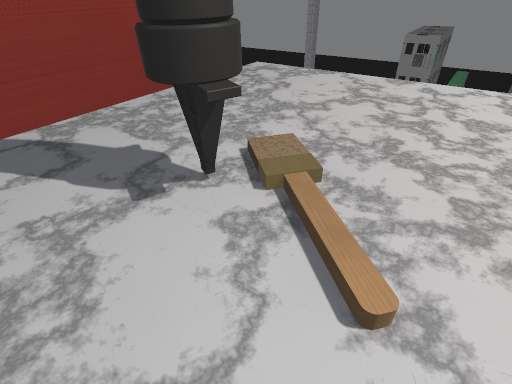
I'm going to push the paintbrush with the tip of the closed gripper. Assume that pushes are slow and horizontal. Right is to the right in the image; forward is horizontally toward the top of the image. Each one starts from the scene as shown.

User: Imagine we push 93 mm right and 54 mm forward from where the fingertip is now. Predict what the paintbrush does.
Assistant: It slides, and turns clockwise by about 30° (seen from above).

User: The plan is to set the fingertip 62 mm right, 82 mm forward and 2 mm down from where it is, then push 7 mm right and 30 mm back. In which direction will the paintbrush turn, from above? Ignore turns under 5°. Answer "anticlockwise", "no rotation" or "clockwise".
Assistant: no rotation

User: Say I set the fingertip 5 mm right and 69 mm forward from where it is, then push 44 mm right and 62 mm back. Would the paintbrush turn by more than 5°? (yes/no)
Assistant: yes
